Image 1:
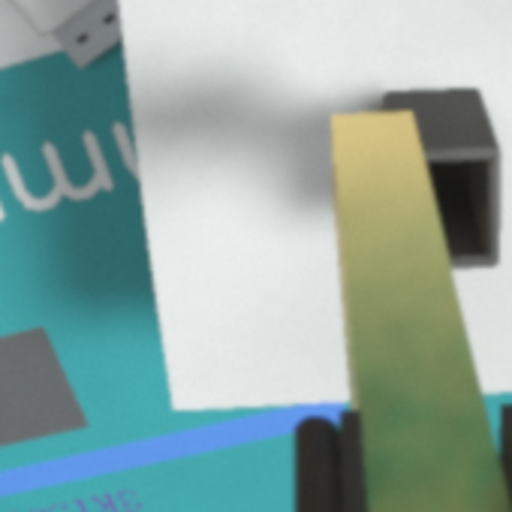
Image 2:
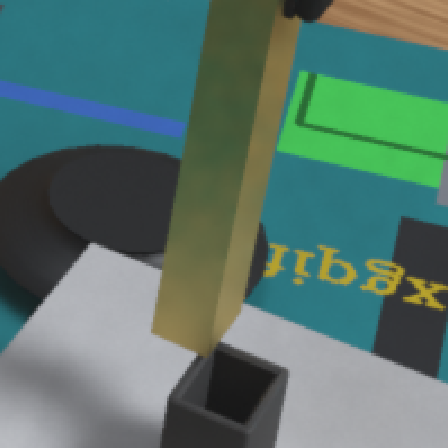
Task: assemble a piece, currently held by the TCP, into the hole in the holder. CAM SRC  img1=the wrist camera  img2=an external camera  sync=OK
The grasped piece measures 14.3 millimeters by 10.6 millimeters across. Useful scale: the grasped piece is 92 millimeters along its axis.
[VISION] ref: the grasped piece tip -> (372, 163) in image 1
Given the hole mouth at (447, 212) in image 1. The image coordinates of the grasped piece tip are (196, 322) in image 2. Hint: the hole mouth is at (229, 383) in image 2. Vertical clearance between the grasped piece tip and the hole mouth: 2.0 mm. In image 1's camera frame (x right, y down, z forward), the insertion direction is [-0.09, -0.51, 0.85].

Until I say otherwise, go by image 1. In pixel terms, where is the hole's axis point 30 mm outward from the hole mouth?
(472, 329)
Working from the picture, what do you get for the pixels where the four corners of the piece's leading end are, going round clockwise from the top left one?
(330, 114), (412, 111), (411, 209), (333, 212)
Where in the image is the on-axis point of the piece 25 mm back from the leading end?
(386, 253)
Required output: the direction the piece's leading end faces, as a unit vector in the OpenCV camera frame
[-0.11, -0.51, 0.85]
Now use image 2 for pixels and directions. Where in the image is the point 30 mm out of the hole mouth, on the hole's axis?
(254, 245)
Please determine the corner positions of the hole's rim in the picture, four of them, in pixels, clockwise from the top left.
(215, 345), (277, 371), (243, 422), (180, 396)
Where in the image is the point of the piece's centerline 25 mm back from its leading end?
(217, 210)
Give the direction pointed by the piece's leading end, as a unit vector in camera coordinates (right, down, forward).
[-0.05, 0.84, 0.54]
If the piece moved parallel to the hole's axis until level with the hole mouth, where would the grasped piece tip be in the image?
(194, 331)
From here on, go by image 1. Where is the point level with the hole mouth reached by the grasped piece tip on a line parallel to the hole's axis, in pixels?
(371, 157)
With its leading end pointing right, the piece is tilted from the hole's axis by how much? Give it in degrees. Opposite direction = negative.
-1
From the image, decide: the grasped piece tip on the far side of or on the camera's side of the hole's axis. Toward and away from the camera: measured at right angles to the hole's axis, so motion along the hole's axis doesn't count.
Camera's side
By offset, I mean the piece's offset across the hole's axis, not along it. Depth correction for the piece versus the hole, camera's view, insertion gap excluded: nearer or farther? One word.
farther
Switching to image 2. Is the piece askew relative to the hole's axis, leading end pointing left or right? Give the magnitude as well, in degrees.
1° left
